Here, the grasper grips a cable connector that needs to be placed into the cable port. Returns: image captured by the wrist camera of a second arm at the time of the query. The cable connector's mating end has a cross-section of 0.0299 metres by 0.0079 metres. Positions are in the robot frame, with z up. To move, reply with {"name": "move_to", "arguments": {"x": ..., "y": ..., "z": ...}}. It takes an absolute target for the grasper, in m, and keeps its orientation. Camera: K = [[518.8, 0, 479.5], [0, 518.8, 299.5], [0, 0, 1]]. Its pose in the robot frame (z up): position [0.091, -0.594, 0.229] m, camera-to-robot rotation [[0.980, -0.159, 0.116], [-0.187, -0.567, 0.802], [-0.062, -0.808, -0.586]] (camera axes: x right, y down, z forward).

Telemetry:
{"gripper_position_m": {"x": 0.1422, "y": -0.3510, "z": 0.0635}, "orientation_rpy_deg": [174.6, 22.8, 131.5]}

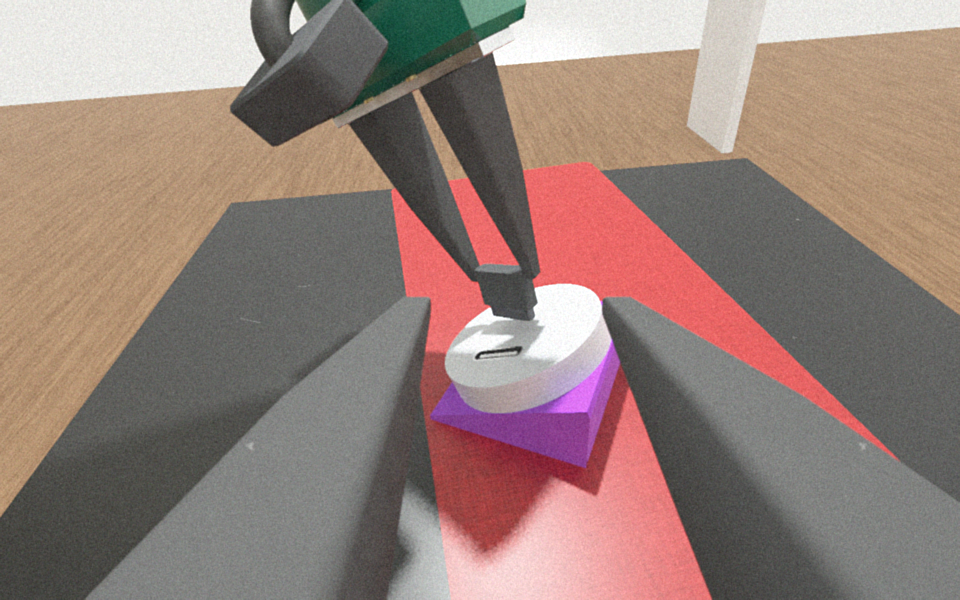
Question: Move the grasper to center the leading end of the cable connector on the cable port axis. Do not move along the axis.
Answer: {"name": "move_to", "arguments": {"x": 0.1250, "y": -0.3751, "z": 0.0634}}
